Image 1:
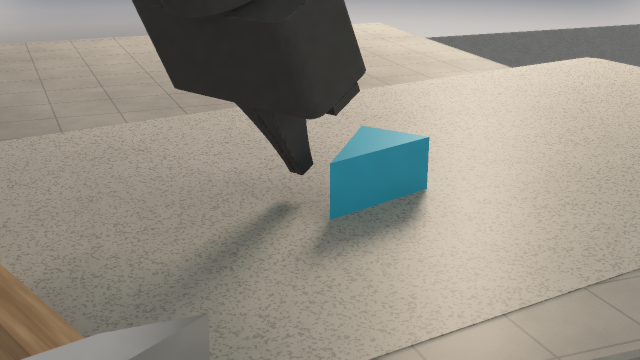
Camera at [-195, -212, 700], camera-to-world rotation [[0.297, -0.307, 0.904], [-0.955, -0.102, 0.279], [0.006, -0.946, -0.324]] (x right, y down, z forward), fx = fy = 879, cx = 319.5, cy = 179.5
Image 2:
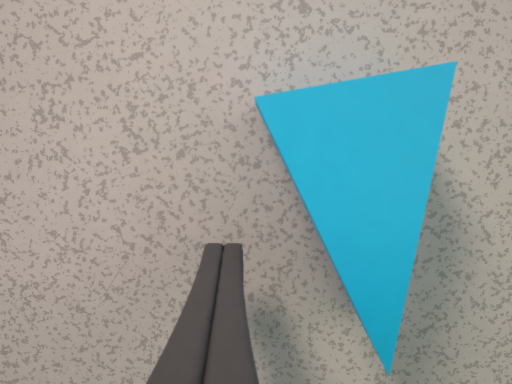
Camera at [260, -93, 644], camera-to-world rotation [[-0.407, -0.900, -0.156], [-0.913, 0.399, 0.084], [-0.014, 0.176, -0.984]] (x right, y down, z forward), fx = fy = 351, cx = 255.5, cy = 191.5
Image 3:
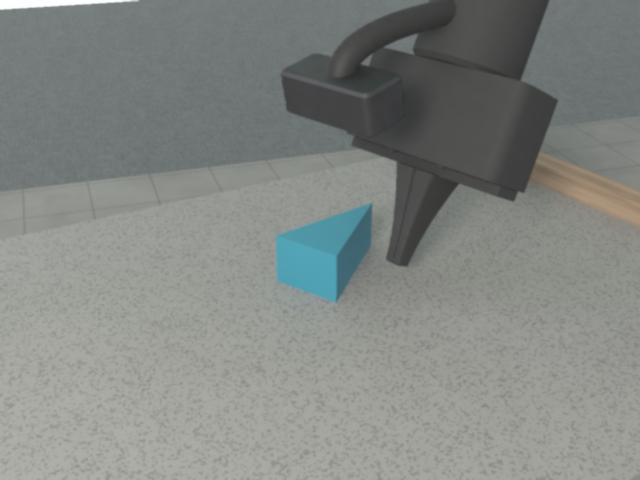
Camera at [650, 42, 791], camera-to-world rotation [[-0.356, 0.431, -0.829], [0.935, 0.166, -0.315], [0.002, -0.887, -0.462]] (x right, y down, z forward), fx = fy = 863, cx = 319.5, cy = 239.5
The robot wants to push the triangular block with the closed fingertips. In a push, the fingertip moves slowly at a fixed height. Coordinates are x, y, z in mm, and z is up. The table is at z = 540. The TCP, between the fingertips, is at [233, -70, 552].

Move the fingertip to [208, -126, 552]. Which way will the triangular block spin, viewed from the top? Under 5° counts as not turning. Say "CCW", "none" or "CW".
CCW
